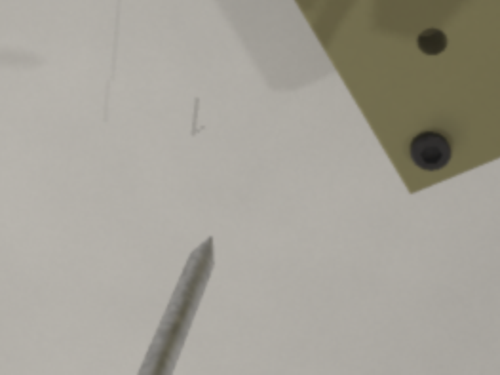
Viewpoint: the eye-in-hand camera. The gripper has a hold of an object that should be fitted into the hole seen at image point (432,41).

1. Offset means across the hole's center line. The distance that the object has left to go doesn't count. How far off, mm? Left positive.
28.6 mm
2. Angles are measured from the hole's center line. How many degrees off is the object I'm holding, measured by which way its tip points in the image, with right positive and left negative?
8°
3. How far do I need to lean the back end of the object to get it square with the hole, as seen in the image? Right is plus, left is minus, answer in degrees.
8°
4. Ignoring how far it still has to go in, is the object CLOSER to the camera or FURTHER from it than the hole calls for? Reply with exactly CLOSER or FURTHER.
FURTHER
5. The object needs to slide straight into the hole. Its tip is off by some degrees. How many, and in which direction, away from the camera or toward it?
3 degrees, away from the camera.
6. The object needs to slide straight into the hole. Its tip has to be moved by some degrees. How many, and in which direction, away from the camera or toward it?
3 degrees, toward the camera.
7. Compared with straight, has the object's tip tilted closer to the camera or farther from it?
Farther from the camera.
